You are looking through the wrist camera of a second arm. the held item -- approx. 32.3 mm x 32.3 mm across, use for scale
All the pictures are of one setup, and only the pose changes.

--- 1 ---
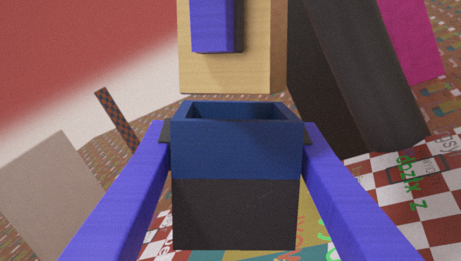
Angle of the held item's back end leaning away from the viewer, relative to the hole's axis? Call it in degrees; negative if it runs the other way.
5
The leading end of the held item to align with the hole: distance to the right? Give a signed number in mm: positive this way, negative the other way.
-0.6
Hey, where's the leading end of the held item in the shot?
(236, 92)
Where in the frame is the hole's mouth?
(234, 109)
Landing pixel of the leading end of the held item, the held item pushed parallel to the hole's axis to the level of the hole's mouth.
(236, 116)

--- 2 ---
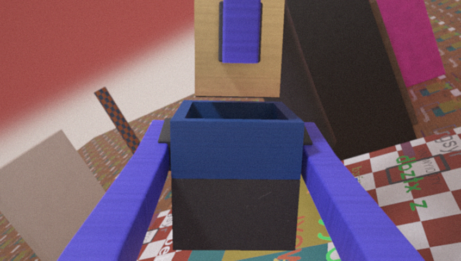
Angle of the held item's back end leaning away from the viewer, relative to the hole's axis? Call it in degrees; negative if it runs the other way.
0
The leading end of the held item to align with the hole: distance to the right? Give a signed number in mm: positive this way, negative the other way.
0.0
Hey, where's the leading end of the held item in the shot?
(235, 92)
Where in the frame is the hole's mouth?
(234, 109)
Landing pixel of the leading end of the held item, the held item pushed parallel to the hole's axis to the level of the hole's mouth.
(234, 109)

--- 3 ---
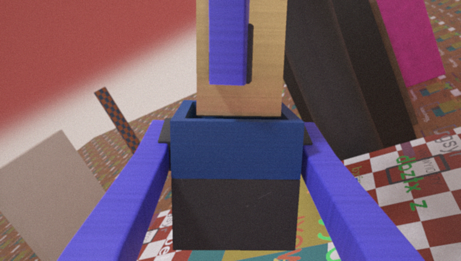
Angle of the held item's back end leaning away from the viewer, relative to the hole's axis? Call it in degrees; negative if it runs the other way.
0
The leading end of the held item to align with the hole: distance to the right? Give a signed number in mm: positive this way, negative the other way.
-0.8
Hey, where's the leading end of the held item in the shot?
(236, 109)
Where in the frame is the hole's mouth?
(234, 109)
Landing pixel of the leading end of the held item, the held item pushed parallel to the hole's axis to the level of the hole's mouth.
(236, 110)

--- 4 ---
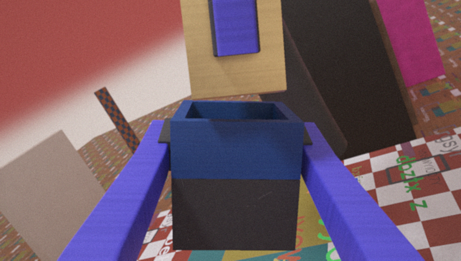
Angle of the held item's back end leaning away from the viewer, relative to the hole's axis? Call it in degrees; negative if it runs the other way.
3
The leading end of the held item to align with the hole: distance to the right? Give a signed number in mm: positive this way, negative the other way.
-0.6
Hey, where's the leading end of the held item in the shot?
(236, 92)
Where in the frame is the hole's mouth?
(234, 109)
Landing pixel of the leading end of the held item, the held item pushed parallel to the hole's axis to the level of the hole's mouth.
(236, 116)

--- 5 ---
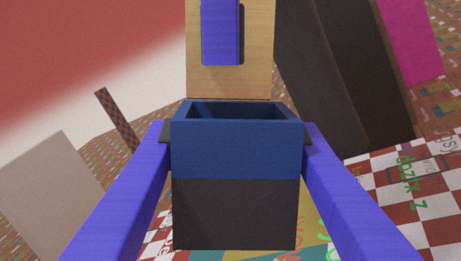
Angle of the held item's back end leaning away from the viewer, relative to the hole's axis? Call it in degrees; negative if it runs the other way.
0
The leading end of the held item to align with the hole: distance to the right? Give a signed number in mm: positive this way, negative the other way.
3.3
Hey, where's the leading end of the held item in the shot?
(227, 94)
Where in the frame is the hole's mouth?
(234, 109)
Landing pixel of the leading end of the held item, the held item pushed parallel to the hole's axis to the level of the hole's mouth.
(227, 109)

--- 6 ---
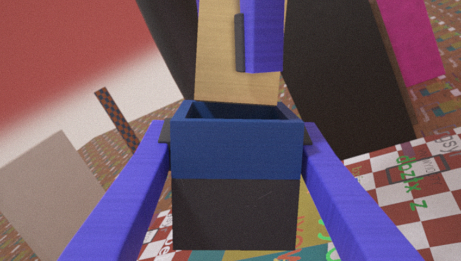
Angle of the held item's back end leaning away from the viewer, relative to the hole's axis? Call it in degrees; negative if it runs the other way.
3
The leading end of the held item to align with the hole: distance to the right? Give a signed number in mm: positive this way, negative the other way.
1.0
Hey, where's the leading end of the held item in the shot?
(232, 100)
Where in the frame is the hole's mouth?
(234, 109)
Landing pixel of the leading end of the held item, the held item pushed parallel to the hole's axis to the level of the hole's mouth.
(232, 108)

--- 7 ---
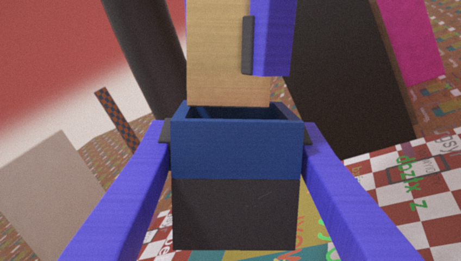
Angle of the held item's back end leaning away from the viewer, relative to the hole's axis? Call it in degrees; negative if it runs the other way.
0
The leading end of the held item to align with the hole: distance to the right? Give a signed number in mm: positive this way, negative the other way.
2.9
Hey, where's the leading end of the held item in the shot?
(228, 101)
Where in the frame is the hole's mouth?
(234, 109)
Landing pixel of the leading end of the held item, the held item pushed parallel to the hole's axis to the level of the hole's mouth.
(228, 108)

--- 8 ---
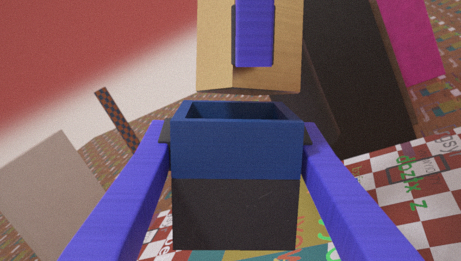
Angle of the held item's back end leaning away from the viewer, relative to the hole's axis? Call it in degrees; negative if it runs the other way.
11
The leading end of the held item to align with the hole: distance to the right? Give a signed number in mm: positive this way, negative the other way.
-4.4
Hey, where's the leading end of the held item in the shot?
(245, 92)
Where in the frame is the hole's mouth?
(234, 109)
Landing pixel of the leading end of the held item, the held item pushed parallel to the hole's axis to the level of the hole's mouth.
(245, 109)
